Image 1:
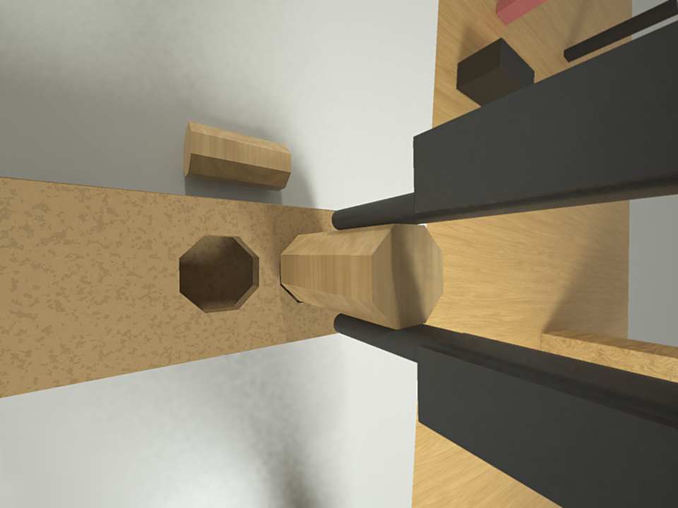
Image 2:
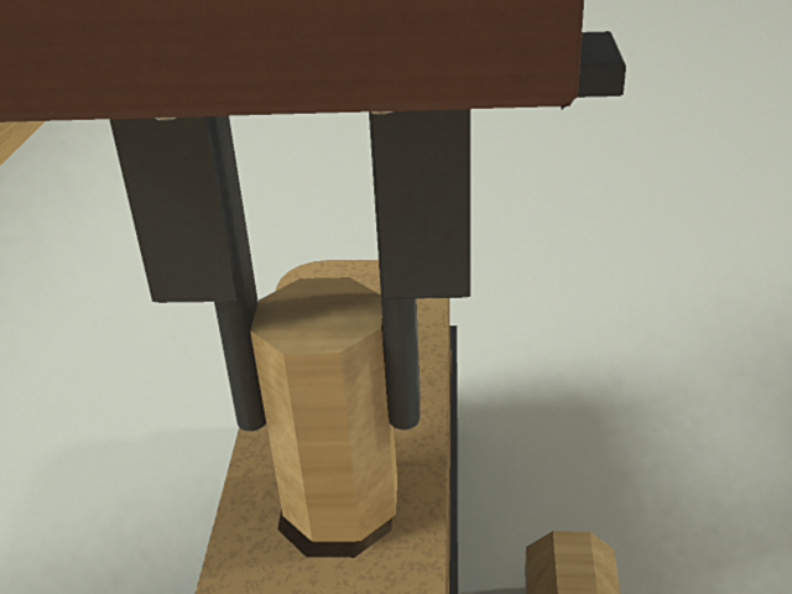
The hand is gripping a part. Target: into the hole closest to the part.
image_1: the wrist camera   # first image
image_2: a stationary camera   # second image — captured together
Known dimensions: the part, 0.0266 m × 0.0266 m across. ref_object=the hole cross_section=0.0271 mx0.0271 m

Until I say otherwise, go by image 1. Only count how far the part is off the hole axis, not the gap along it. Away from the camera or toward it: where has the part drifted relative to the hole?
Toward it
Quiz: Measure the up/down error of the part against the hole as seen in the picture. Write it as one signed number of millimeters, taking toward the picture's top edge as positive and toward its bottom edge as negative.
+1 mm
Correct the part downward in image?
Yes
